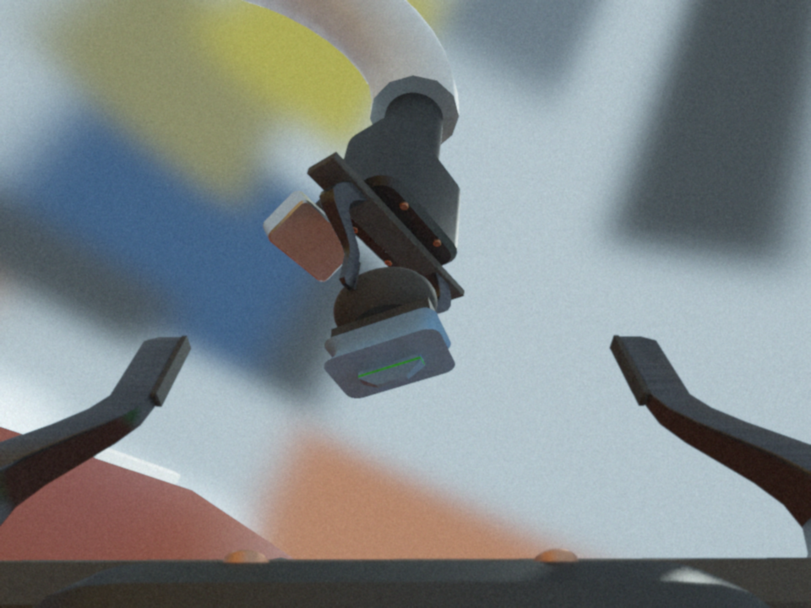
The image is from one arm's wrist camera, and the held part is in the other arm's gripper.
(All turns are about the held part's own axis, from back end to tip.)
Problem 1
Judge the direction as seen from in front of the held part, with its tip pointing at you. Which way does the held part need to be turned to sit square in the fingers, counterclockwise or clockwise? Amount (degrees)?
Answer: counterclockwise, 15°
